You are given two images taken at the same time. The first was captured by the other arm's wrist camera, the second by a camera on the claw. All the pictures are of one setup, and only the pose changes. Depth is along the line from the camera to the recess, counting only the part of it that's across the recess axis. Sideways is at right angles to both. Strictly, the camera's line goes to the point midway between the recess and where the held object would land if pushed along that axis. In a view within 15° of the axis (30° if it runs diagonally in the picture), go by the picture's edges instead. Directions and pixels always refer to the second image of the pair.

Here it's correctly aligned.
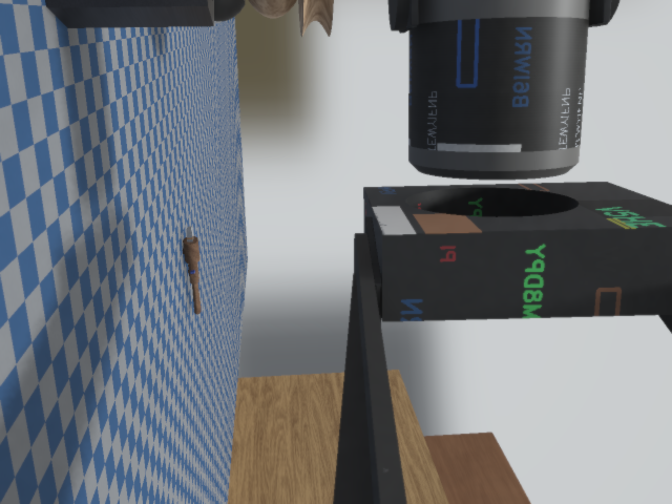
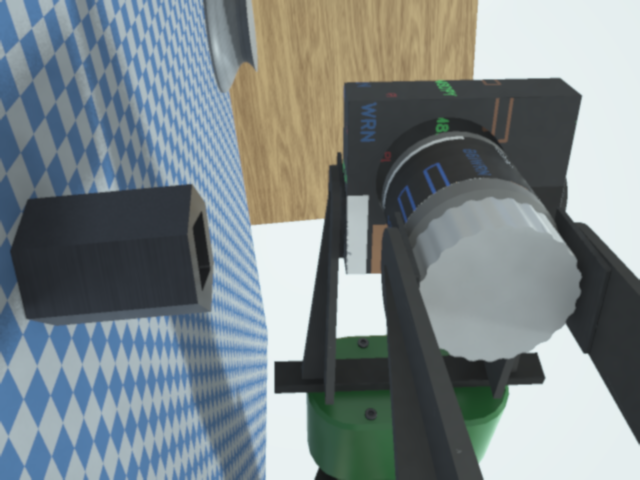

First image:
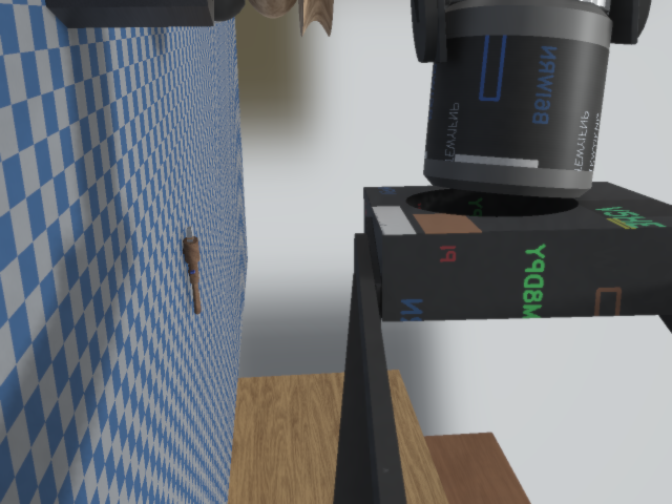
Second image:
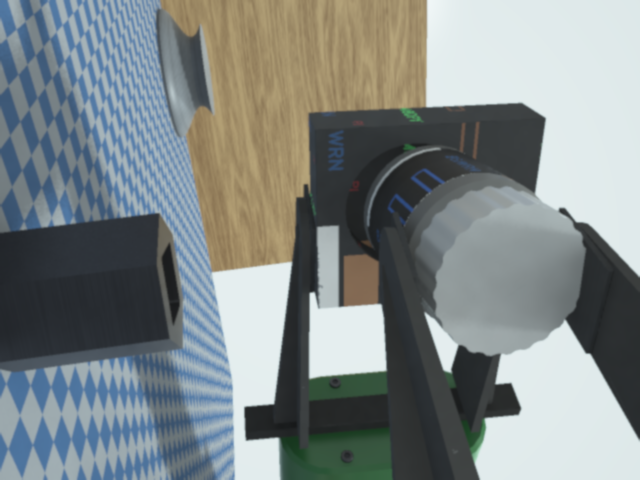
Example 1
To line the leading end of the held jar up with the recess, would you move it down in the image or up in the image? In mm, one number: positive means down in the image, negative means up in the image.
0.7

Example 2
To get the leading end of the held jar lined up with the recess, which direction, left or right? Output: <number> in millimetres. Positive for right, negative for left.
-3.1

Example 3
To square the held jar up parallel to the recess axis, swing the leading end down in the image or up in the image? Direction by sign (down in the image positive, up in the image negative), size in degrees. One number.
-5
